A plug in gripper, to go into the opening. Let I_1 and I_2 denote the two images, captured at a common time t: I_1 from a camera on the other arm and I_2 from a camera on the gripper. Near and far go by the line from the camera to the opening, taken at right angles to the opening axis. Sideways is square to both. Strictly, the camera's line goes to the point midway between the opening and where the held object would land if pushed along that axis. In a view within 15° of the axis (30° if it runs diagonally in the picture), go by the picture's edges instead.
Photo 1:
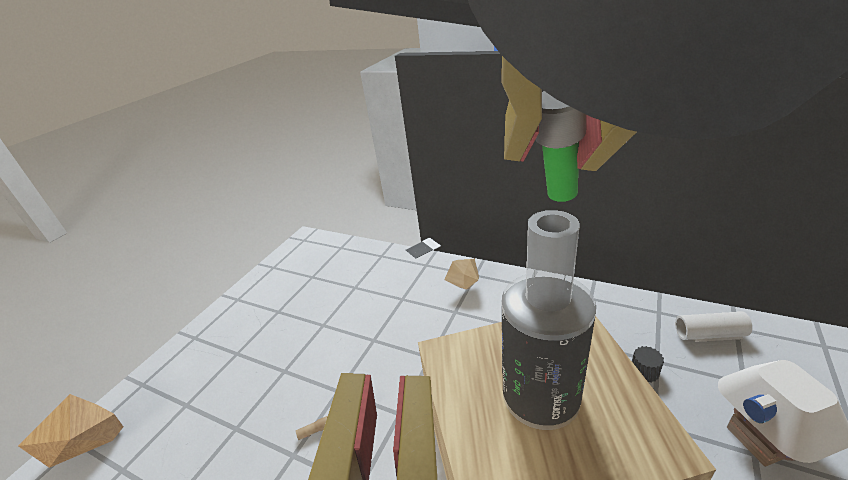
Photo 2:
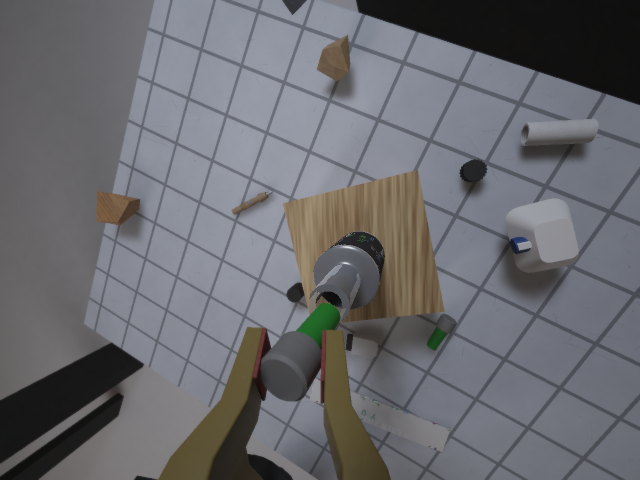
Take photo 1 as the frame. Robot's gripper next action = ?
Swing the plug's rear end 5.7° to the right and 9.6° away from the viewer, pivoting on its tip. Move the plug 2 mm to the left and 2 mm toward the viewer. Then guide it straight in.
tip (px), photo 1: (562, 192)
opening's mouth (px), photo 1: (553, 223)
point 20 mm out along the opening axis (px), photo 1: (556, 176)
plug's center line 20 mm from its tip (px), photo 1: (560, 145)
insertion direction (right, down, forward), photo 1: [0.11, 0.82, 0.57]
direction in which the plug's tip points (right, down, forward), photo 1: [0.25, 0.71, 0.66]
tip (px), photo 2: (328, 314)
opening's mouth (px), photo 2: (328, 304)
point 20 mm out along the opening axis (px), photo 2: (316, 324)
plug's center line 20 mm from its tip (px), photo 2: (306, 344)
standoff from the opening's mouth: 13 mm
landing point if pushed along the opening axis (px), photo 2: (334, 303)
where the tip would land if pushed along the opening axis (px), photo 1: (560, 221)
